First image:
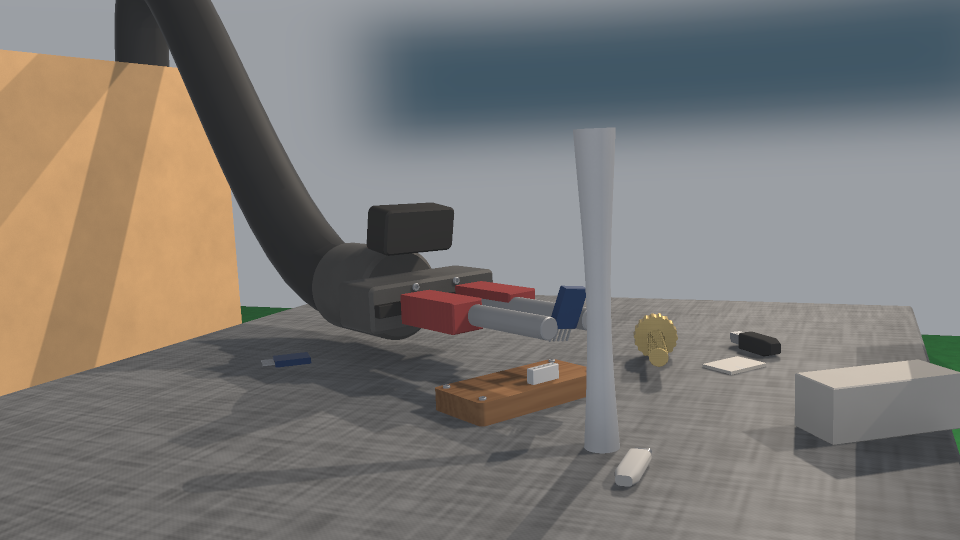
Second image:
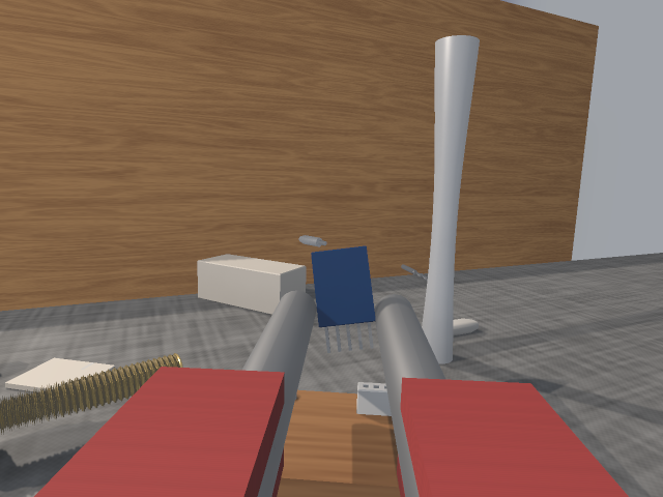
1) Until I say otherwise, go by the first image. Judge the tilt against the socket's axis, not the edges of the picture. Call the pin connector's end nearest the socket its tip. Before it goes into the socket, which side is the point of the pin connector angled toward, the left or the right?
It's angled toward the left.

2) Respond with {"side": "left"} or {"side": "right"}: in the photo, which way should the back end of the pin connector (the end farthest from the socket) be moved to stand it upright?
{"side": "left"}

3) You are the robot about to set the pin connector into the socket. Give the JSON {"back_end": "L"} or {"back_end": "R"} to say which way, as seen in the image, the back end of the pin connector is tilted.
{"back_end": "R"}

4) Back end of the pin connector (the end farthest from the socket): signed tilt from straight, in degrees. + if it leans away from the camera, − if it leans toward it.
-6°

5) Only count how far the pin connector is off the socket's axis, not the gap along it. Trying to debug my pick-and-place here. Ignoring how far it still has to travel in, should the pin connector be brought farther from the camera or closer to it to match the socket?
Closer

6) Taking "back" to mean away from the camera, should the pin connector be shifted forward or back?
forward

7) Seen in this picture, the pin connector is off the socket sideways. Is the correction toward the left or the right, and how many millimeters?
Toward the left, 9.1 mm
